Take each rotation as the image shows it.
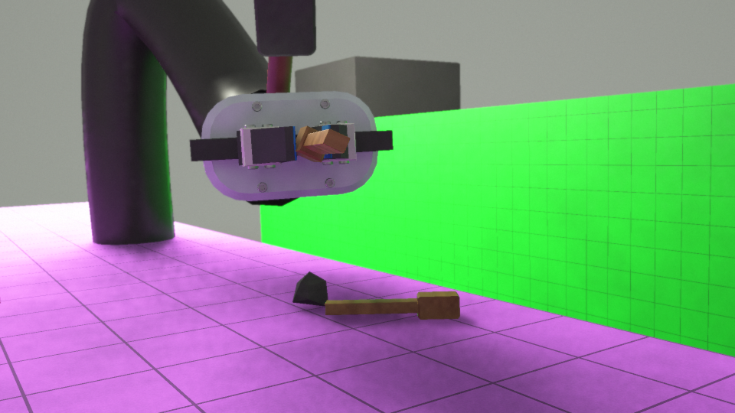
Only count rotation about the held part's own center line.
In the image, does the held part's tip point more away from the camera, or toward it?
Toward
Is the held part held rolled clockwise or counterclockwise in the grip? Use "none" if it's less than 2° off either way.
Clockwise
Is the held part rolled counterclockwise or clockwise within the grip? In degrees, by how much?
27° clockwise
